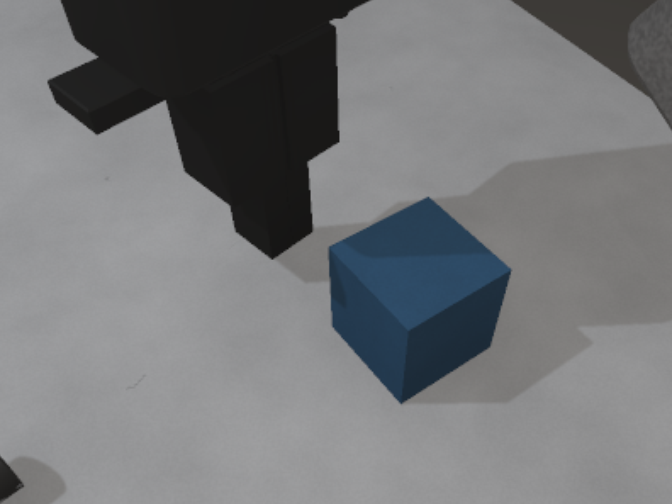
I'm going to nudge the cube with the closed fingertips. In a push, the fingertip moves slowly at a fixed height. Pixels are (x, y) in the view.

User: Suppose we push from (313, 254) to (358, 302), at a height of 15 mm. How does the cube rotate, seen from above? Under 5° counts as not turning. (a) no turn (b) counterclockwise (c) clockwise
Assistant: b
